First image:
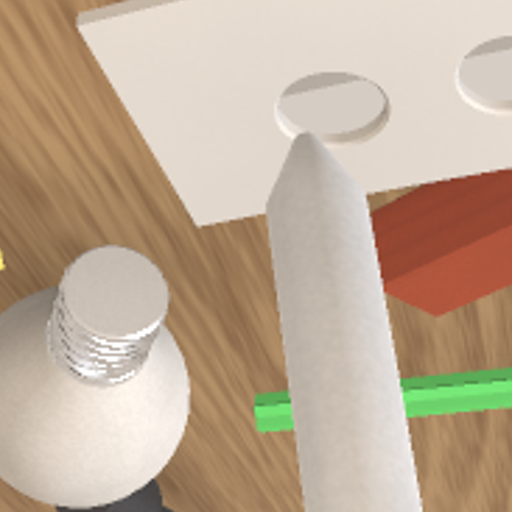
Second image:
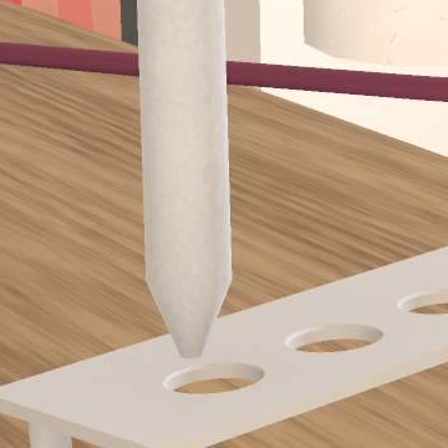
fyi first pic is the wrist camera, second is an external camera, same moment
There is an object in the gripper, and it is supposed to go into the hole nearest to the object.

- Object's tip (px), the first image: (305, 140)
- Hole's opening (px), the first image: (332, 111)
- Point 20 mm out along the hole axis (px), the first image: (336, 265)
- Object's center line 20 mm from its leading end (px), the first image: (329, 292)
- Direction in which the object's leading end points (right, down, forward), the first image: [-0.10, -0.86, 0.49]
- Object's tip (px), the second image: (191, 356)
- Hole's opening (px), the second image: (213, 377)
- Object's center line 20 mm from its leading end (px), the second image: (186, 186)
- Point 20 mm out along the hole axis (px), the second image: (195, 213)
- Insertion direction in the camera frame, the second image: [0.12, 0.98, 0.16]
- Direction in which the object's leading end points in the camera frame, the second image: [0.04, 1.00, 0.09]
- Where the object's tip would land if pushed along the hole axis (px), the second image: (194, 383)
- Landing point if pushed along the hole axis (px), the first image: (305, 116)
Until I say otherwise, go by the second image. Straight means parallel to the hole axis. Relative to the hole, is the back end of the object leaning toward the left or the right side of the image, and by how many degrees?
Toward the right side, 5 degrees
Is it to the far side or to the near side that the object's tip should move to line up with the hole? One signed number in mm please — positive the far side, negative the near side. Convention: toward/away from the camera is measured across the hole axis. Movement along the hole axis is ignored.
1.7
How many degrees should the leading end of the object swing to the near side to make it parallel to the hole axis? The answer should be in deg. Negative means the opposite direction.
-4
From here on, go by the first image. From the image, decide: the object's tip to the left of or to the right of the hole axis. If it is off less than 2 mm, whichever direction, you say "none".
Left
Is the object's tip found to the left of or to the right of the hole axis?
Left
